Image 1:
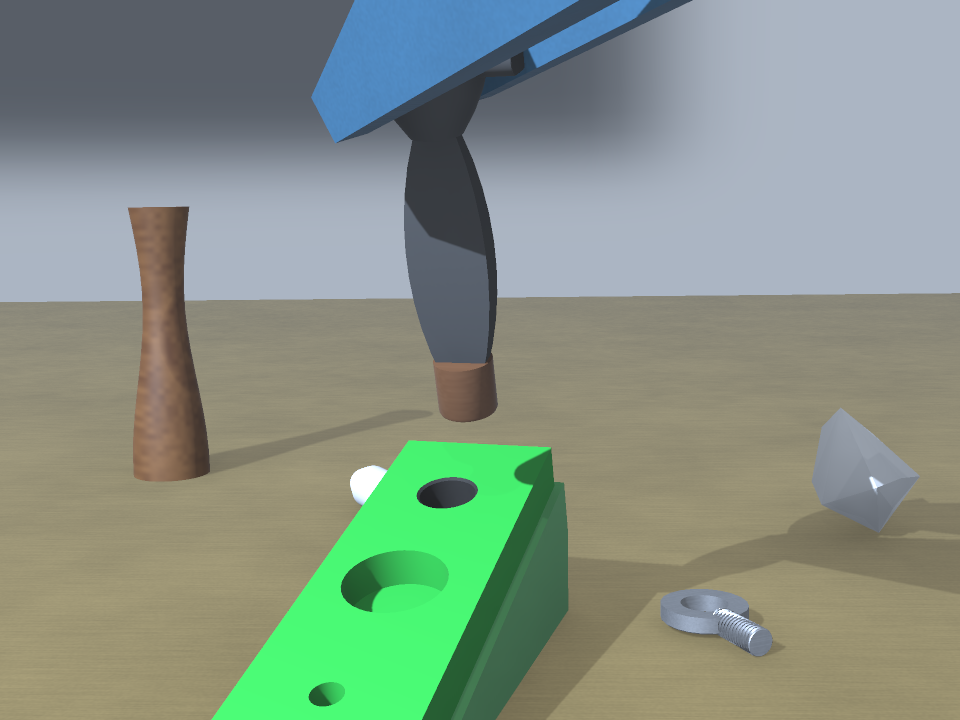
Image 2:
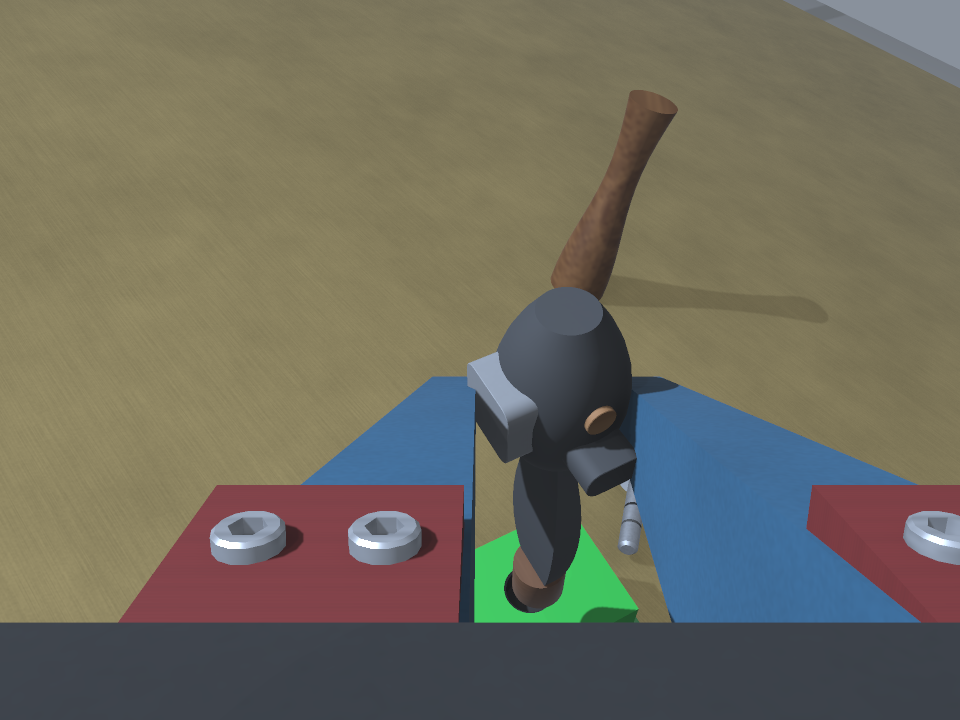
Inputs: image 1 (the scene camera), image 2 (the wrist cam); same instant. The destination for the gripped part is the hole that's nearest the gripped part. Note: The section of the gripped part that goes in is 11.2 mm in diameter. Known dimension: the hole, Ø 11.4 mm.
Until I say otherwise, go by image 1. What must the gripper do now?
Shift the gripped part 6.1 mm left and 6.1 mm farther from the camera. Then push it straight in.
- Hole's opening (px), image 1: (447, 492)
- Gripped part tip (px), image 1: (468, 409)
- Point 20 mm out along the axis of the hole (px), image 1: (436, 403)
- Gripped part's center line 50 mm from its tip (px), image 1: (438, 150)
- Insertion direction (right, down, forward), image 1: [0.10, 0.91, 0.40]
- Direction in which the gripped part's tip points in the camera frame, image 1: [0.10, 0.91, 0.40]
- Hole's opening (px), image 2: (529, 588)
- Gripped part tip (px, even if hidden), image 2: (537, 584)
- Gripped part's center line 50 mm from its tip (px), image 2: (552, 456)
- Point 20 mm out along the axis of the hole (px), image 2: (533, 550)
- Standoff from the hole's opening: 20.8 mm
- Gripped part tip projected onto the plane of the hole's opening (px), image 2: (532, 622)
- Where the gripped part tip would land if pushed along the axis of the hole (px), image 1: (479, 504)

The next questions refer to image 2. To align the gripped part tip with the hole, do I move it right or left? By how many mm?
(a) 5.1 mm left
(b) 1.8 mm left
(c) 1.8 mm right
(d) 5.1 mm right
b
